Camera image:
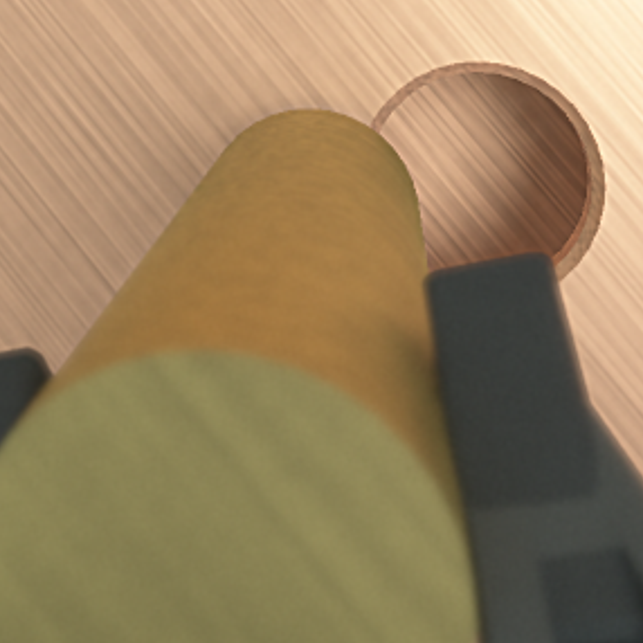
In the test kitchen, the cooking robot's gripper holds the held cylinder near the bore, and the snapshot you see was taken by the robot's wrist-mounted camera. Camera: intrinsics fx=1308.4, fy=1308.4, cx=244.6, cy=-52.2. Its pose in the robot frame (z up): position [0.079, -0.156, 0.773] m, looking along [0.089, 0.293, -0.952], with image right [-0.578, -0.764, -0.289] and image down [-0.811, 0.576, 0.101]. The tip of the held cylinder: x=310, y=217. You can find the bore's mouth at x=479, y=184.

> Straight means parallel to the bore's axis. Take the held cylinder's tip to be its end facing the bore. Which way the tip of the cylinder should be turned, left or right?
It should be turned to the right.

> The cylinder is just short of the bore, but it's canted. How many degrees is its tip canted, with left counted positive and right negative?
+3°

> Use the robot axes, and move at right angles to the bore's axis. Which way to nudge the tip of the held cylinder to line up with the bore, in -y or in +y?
-y

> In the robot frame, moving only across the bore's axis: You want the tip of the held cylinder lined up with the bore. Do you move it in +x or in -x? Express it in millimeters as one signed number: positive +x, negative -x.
-6.5

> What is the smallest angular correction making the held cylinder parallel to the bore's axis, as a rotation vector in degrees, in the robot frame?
[-1, 3, 1]

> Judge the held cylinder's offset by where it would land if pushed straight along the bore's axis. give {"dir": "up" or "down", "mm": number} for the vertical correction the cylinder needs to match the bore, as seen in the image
{"dir": "up", "mm": 3.0}

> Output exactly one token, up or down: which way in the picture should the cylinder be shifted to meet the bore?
up

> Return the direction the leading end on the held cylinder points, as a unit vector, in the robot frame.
[0.03, 0.21, -0.98]

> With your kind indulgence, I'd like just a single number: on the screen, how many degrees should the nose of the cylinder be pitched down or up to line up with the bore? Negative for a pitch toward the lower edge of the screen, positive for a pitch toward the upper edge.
-2°

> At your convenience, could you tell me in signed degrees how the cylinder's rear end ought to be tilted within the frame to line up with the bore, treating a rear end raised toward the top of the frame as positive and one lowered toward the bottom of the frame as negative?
+2°

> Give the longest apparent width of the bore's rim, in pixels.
228 px

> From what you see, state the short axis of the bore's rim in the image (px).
219 px

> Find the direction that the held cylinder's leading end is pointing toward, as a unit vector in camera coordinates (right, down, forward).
[0.10, -0.01, 0.99]

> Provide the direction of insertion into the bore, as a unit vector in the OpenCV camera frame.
[0.15, 0.02, 0.99]

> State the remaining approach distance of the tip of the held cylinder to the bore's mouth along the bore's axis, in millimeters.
Hard to tell from nearly end-on: about 0 to 5 mm. A side view would help.

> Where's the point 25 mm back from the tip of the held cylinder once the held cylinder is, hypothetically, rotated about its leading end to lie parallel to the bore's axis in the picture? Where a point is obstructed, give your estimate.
x=275, y=279

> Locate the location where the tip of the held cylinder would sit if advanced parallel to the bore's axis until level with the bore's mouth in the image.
x=312, y=213

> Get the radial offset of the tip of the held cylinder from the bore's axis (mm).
15.7 mm
